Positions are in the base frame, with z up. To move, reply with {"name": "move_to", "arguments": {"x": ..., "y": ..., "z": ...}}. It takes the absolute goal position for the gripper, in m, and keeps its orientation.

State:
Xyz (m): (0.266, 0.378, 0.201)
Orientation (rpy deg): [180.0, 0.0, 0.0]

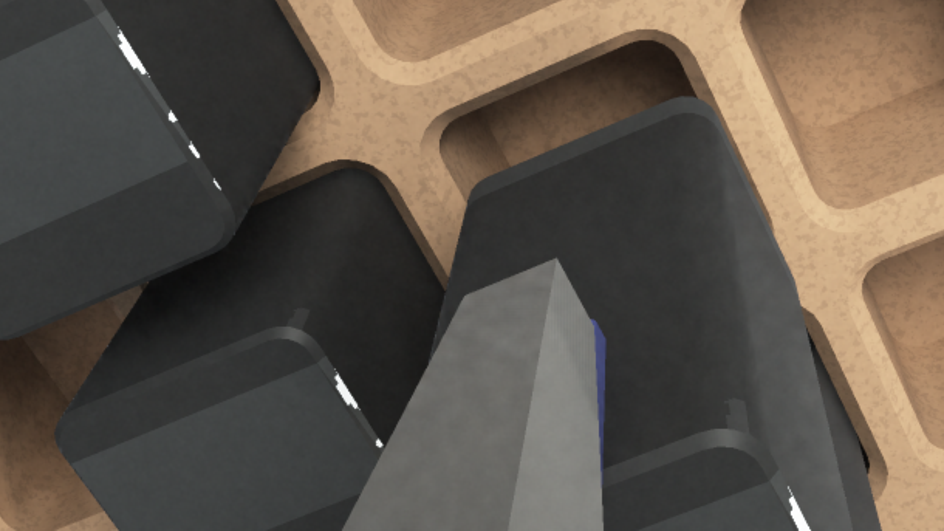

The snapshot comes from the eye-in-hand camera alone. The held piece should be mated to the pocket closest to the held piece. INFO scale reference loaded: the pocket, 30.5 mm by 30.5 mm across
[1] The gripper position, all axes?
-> (0.266, 0.378, 0.201)
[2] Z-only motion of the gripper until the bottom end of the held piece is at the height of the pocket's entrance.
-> {"name": "move_to", "arguments": {"x": 0.266, "y": 0.378, "z": 0.191}}
